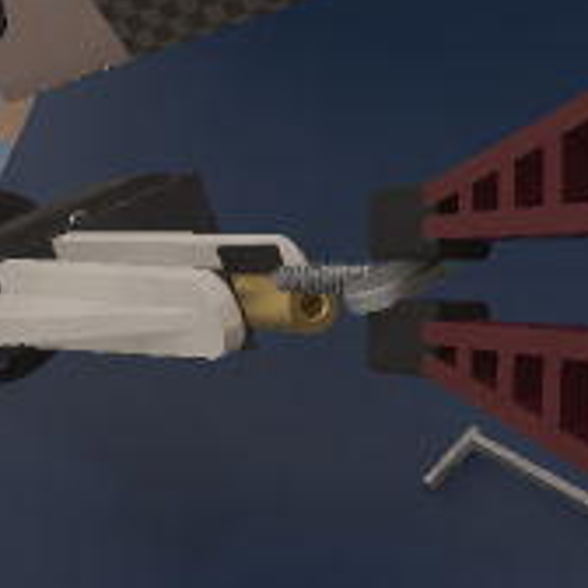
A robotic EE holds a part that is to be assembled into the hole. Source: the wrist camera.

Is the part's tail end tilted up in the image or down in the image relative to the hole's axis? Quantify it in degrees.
0 degrees
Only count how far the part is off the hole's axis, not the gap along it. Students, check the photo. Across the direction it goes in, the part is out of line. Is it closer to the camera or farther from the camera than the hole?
Closer
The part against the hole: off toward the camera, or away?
toward the camera
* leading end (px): (285, 278)
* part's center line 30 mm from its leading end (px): (404, 279)
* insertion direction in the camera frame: [-0.30, -0.03, 0.95]
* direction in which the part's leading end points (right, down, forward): [-0.28, -0.03, 0.96]
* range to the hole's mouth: 21.3 cm
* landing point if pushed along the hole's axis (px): (214, 277)
